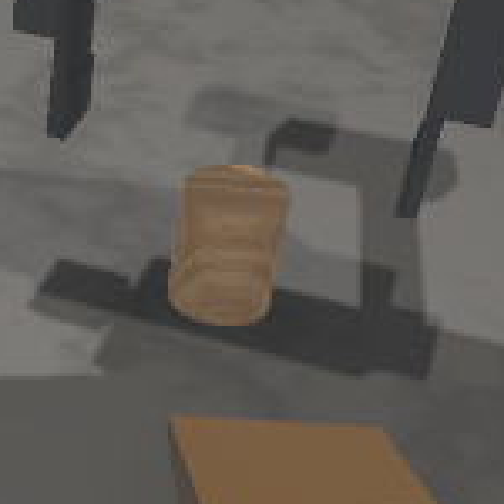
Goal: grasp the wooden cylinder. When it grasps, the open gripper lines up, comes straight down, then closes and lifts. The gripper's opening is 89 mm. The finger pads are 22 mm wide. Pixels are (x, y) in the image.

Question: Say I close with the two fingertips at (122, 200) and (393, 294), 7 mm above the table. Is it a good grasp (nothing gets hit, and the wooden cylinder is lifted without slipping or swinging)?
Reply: No
